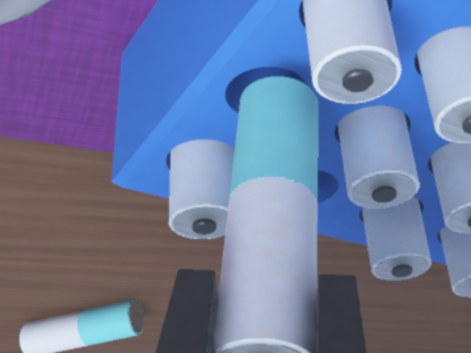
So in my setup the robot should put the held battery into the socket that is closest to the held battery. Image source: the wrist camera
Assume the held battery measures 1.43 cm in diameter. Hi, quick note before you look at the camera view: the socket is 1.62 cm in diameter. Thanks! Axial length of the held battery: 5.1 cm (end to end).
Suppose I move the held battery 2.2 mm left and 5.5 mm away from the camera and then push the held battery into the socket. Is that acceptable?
Not yet. Tilt the held battery's tail end 6 deg right and 7 deg away from the camera, pivoting on its tip. Then make that move, and slide it straight in.
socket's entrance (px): (266, 93)
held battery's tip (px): (279, 103)
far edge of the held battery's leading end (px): (280, 129)
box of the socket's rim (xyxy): [225, 66, 308, 118]
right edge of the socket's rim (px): (308, 90)
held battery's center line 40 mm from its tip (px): (267, 299)
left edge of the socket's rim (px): (225, 97)
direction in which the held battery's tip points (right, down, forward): [0.02, -0.71, 0.70]
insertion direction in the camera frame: [-0.09, -0.79, 0.61]
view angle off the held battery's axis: 46 deg

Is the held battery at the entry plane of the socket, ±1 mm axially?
no
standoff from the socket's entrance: 6.8 mm
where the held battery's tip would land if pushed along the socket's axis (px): (276, 74)
